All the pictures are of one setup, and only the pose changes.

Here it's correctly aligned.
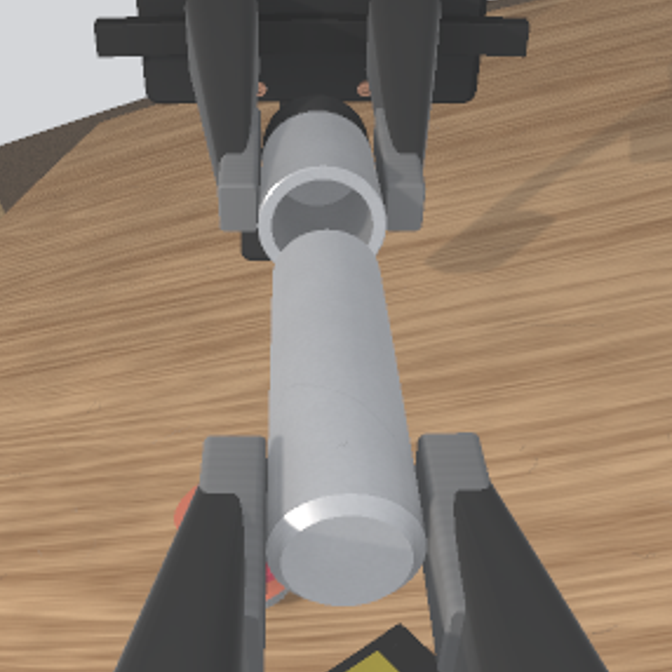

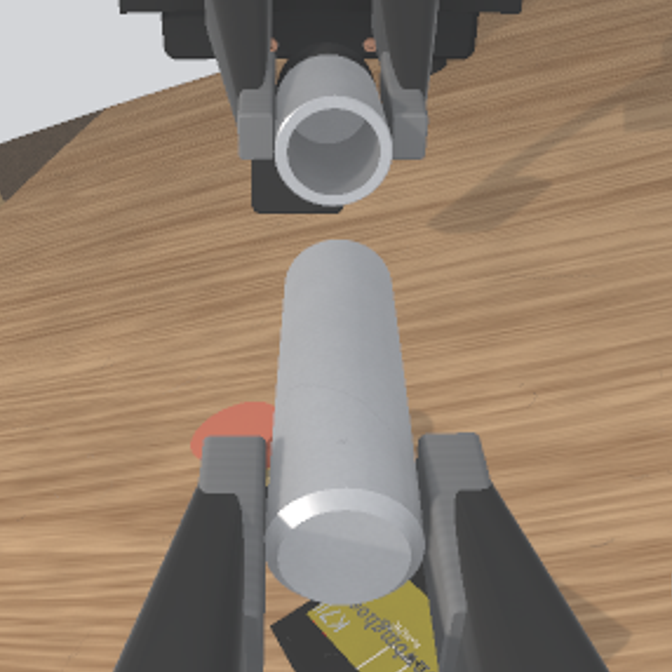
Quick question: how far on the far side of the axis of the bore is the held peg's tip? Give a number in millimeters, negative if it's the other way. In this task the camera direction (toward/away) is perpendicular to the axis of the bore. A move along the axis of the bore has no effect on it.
+10.4
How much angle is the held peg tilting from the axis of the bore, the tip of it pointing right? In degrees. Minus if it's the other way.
+2
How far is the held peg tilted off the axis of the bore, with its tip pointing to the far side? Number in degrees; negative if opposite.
+2
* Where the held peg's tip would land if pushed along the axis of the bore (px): x=328, y=192

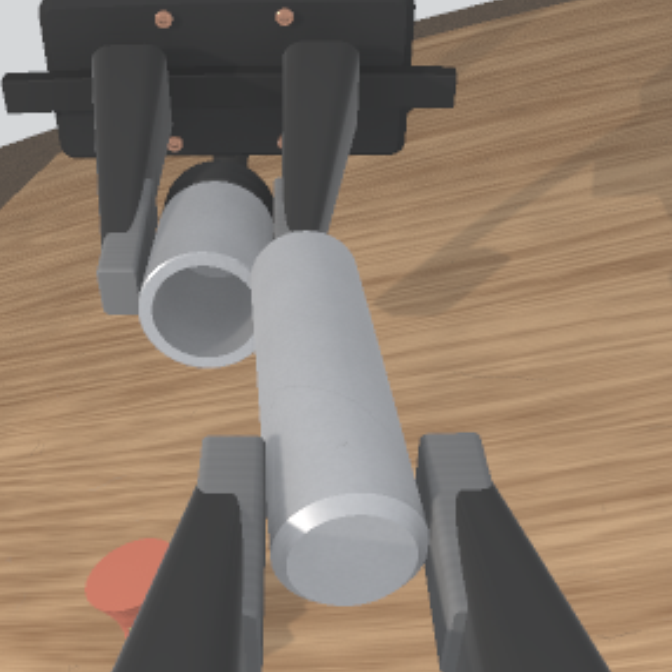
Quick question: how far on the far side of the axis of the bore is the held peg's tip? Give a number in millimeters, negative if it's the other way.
-12.5
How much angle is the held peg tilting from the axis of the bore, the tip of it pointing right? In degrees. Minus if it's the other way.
-4
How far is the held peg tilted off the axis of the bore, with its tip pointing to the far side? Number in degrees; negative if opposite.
0
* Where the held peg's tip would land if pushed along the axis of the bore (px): x=303, y=266

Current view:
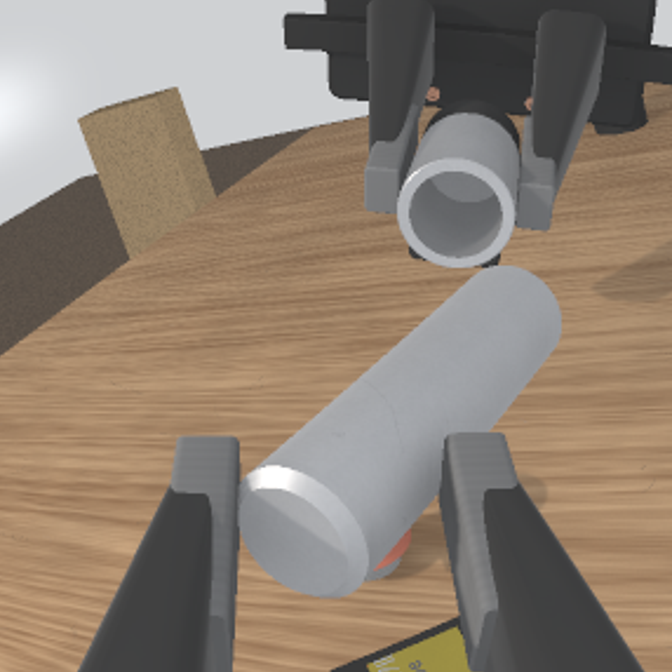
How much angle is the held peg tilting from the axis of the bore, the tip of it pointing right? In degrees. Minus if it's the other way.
+19
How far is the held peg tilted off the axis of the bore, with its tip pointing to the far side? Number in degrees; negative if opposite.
+1
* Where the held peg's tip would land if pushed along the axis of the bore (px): x=521, y=224

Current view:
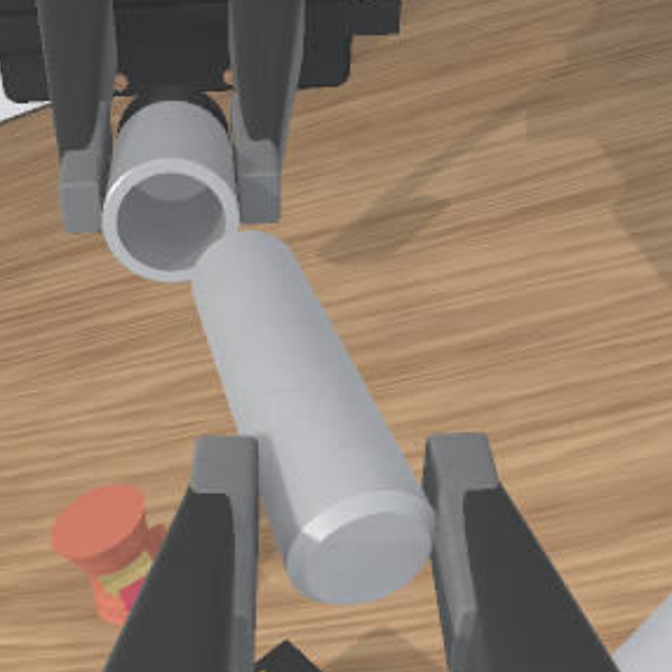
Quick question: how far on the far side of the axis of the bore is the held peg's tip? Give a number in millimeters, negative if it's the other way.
+6.6
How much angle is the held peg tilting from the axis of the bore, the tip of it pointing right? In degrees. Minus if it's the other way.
-9
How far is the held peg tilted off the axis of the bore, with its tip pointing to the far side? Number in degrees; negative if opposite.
0
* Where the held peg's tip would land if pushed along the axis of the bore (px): x=239, y=247

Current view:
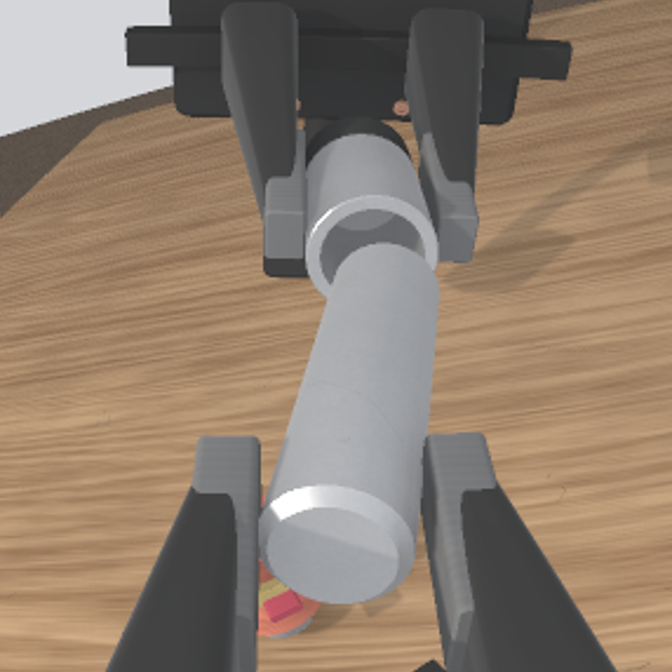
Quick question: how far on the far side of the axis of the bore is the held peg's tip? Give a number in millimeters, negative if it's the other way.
+0.7
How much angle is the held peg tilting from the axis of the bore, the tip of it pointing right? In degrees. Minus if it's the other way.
+10
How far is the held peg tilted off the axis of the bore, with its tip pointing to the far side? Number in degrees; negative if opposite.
+5
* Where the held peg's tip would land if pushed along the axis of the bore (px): x=381, y=258

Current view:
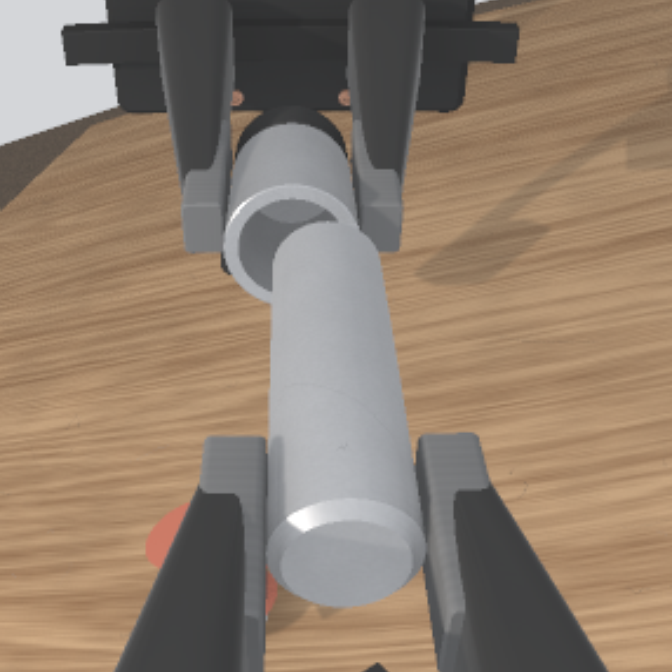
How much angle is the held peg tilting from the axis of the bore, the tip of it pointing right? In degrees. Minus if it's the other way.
0
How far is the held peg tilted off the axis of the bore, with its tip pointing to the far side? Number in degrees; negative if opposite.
-2
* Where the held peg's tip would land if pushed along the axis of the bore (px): x=325, y=247

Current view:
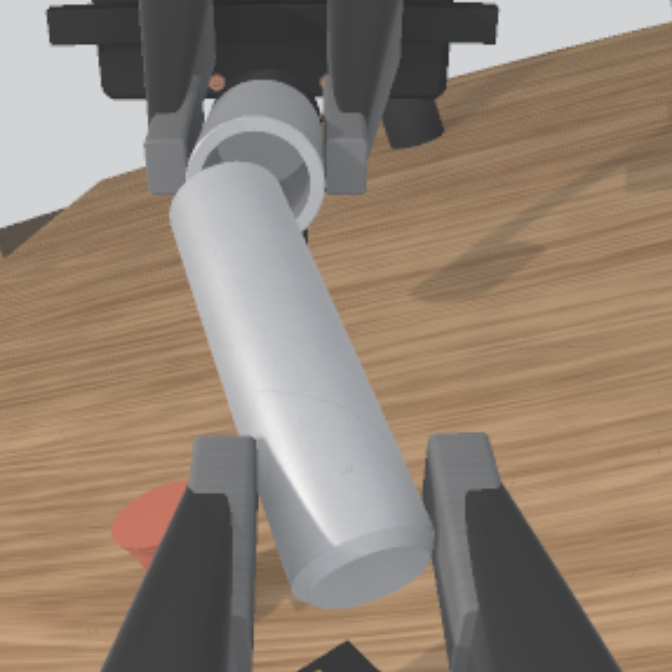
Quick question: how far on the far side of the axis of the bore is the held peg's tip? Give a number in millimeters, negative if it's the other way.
-1.1
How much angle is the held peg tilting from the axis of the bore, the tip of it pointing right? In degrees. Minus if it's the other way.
-23
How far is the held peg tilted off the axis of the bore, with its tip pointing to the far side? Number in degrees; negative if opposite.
-20
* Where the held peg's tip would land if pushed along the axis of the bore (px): x=230, y=173
